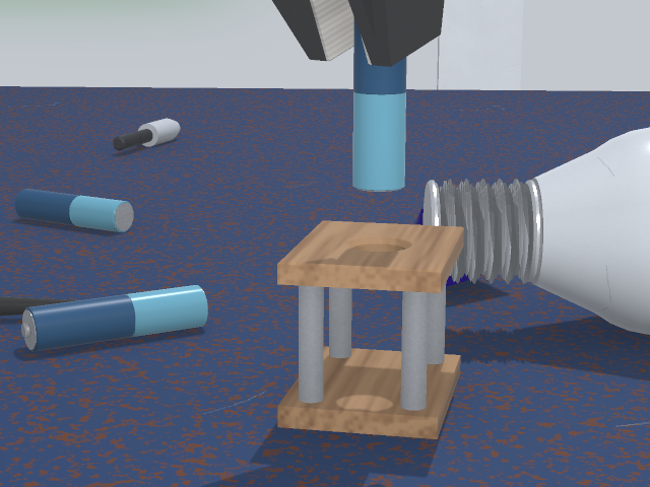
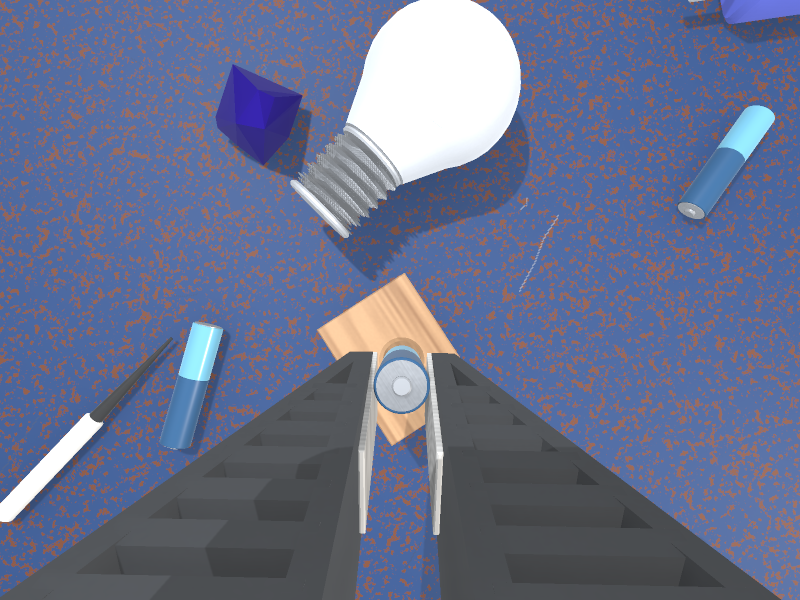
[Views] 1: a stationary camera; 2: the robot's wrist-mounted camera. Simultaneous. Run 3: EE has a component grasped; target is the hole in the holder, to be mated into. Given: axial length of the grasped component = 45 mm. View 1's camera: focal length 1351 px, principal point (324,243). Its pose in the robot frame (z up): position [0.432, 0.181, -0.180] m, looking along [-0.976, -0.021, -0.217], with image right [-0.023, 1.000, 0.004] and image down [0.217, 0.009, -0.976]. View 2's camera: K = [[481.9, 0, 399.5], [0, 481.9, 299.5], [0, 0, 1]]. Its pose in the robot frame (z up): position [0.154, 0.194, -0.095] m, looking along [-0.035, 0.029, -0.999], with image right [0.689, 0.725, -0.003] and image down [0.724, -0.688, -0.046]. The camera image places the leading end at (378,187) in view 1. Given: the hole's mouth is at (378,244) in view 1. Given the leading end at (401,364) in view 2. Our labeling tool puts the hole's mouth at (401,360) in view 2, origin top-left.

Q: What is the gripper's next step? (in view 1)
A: It's lined up and straight, so slide it straight in.
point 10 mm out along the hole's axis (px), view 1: (379,196)
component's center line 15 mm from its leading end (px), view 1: (379,113)
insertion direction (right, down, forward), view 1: [0.00, 0.98, 0.22]
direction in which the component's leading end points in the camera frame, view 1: [0.00, 0.98, 0.22]
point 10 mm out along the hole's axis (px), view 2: (401,362)
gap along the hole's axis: 11.8 mm
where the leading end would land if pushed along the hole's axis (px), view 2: (401,361)
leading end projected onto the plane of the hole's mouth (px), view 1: (378,244)
